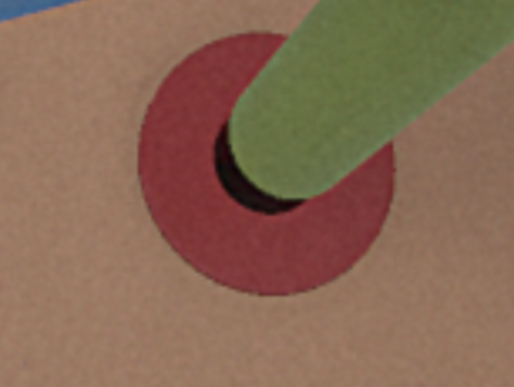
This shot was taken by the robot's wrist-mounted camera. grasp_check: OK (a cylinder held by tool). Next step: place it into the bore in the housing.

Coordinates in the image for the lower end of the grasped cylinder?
(290, 135)
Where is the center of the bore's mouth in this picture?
(267, 158)
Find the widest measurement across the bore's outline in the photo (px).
114
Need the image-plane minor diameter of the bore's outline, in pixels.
106
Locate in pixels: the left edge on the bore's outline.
(212, 158)
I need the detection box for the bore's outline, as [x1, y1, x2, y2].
[213, 103, 322, 214]
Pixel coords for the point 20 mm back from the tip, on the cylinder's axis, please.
(353, 73)
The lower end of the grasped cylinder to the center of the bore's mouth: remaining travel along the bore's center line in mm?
Can't tell exactly when looking along the axis: roughly 20 to 38 mm. A look from the side would help.
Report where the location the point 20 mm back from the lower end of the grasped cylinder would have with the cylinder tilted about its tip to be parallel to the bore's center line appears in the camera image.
(332, 74)
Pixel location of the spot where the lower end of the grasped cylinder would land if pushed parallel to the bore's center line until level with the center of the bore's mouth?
(245, 202)
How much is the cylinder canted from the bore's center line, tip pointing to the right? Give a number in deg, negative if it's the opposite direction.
-4
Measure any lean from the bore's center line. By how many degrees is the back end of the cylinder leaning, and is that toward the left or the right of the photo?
4°, toward the right.
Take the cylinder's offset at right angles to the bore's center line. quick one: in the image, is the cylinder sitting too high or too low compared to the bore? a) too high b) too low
b
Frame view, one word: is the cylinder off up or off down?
down
